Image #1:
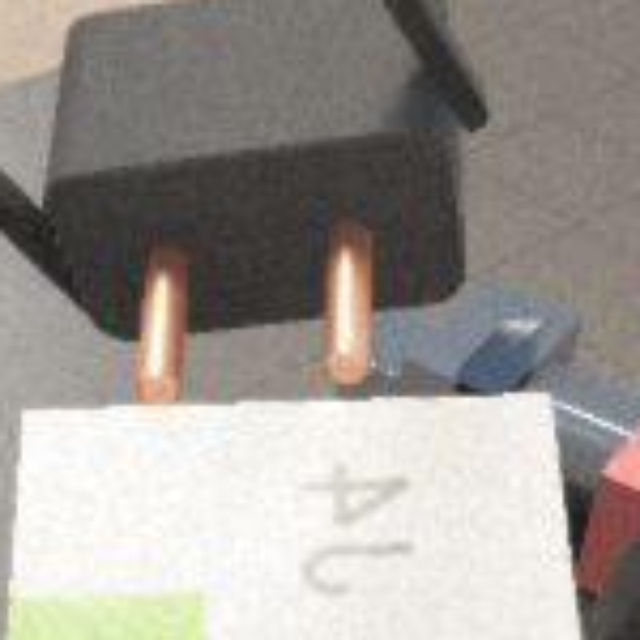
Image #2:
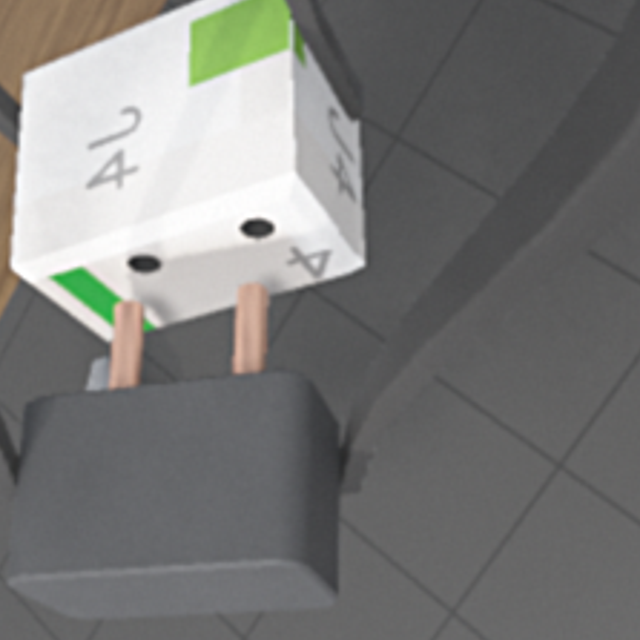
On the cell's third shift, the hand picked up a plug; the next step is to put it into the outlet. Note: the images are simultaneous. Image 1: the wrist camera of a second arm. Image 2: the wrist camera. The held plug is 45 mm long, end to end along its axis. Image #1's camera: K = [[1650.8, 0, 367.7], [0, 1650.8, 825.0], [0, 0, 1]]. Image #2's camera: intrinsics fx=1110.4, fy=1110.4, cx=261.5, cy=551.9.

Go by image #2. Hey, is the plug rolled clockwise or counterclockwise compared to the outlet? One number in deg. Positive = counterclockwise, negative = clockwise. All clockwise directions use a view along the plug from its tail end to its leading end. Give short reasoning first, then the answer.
Across its leading end, its midline runs from [117, 307] to [266, 286]
Matched to the outlet, that would run from [123, 313] to [261, 279]
So it's rolled about 10° clockwise
Answer: -10

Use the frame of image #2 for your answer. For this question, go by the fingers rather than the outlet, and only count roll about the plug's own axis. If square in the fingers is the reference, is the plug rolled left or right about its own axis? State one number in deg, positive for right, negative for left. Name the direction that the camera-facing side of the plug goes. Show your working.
Across its leading end, its midline runs from [117, 307] to [266, 286]
Square in the fingers, that would run from [110, 293] to [270, 300]
So it's rolled about 21° left
Answer: -21

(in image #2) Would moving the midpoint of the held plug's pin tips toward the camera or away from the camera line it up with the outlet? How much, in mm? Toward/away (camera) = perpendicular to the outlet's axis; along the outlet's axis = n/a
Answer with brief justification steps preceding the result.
Image #2: leading end at [190, 297], outlet at [199, 246]
Image #1: leading end at [251, 382], outlet at [231, 435]
Let g be the gap along the axis, d the offset away from image #2's camera, and s the offset to the right in image #2
s ≈ -1.2 mm
In image #2 it looks 7.1 mm out along the axis: 0.83 g + 0.56 d = 7.1
In image #1 it looks 5.1 mm out along the axis: 0.75 g - 0.54 d - 0.38 s = 5.1
Solving: g = 7.4 mm, d = 1.7 mm
Answer: 1.7 mm toward

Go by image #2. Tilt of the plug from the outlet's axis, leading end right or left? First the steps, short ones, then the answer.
Leading end at [190, 297]
30 mm back along its center line: [180, 491]
If it were straight, that would be at [188, 489]
The difference has a component of 8.4 px left
At about 7.33 px/mm, that's 8.4 / 7.33 = 1.1 mm
Its tail end leans asin(1.1 / 30) = 2° that way, so its leading end points right
Answer: right

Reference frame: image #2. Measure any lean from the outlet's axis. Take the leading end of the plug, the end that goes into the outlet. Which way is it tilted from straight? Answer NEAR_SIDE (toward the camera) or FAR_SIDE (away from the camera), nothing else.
NEAR_SIDE

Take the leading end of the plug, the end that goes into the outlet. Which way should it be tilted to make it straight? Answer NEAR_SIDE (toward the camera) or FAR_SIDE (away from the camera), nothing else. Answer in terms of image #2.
FAR_SIDE
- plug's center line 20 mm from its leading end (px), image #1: [259, 237]
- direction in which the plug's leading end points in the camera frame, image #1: [-0.01, 0.88, -0.48]
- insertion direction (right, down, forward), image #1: [0.04, 0.88, -0.47]
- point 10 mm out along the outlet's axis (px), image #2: [199, 306]
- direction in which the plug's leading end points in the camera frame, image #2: [0.03, -0.96, 0.29]
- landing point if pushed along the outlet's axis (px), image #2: [190, 253]
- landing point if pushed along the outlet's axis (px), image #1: [252, 441]

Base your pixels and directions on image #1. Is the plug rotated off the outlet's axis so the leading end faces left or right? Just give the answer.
left

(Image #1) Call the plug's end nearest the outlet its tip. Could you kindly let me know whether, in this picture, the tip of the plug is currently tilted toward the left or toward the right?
The tip is tilted toward the left.
